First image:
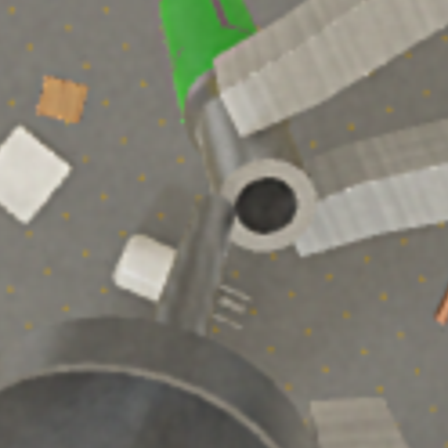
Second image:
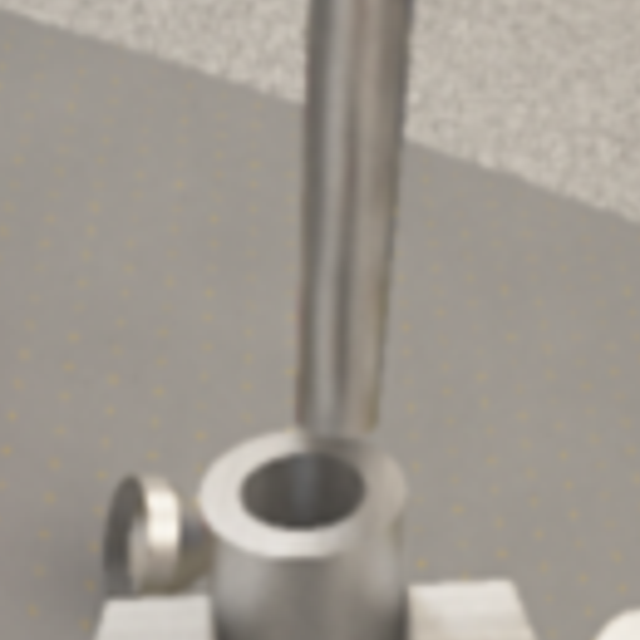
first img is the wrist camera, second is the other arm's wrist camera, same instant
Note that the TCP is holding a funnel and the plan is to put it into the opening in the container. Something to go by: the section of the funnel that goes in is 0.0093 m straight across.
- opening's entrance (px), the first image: (266, 206)
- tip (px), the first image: (214, 213)
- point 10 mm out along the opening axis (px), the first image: (274, 231)
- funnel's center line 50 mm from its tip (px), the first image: (167, 368)
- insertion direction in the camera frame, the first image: [-0.04, -0.58, 0.81]
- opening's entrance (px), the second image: (302, 490)
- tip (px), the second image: (336, 421)
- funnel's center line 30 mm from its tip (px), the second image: (355, 94)
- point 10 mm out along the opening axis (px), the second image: (296, 395)
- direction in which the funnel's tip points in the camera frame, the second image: [-0.04, 0.88, 0.47]
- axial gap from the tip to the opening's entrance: 1 mm
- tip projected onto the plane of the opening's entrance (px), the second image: (336, 430)
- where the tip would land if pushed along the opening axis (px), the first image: (213, 210)

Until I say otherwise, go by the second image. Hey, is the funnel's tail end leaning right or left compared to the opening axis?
right

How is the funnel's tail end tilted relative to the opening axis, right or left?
right

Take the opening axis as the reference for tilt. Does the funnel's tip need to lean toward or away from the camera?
It needs to lean away from the camera.

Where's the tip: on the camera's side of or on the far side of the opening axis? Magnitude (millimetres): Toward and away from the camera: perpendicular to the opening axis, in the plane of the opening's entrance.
far side, 9 mm

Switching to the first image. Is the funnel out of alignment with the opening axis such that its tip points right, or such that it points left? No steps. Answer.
right

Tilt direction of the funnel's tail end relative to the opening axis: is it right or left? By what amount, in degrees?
left, 13°
